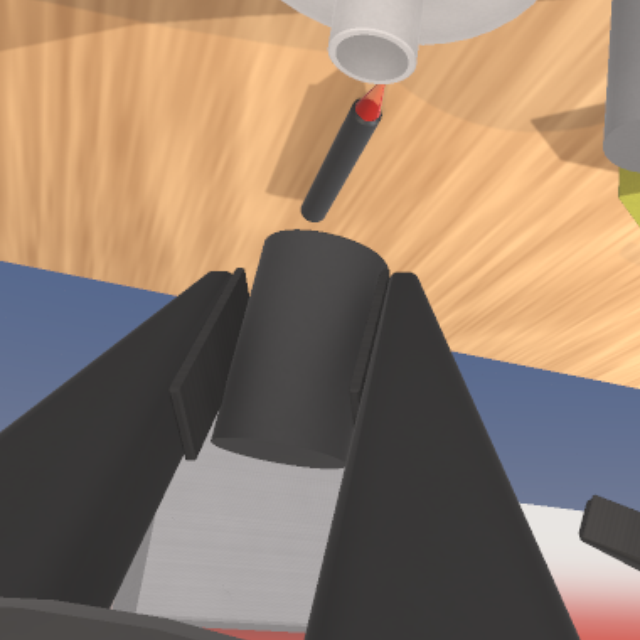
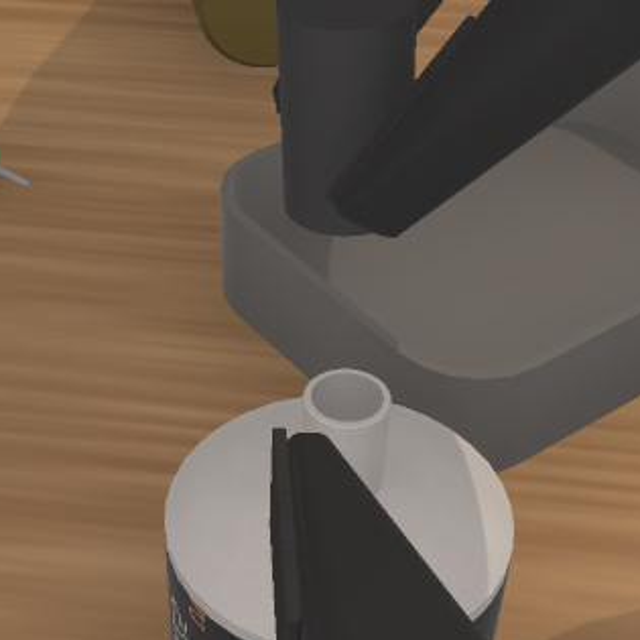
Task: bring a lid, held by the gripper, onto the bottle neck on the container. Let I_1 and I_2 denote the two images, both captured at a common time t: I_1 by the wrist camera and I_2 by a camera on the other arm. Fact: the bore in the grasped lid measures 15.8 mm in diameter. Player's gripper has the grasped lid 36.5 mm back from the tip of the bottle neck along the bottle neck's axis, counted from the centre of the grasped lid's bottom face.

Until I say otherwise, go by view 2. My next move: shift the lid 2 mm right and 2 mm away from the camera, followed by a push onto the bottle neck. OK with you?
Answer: Not yet. That move goes the wrong way. Tilt the lid's rear end 3 degrees right and 4 degrees toward the camera, pivoting on its leading end. Move the lid 2 mm right and 2 mm toward the camera. Then slide it straight on.
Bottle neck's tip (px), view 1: [372, 58]
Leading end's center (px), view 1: [327, 256]
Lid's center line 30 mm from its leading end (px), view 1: [281, 448]
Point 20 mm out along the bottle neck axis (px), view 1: [358, 161]
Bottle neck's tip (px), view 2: [347, 397]
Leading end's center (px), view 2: [347, 204]
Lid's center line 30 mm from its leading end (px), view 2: [346, 6]
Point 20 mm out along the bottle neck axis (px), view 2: [354, 302]
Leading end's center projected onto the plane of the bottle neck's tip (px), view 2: [335, 386]
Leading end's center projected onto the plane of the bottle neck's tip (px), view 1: [355, 61]
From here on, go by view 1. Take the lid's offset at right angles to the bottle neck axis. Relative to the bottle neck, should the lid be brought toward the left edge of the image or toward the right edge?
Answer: It should be brought toward the right edge.
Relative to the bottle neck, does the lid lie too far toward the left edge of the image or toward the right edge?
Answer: It lies too far toward the left edge.
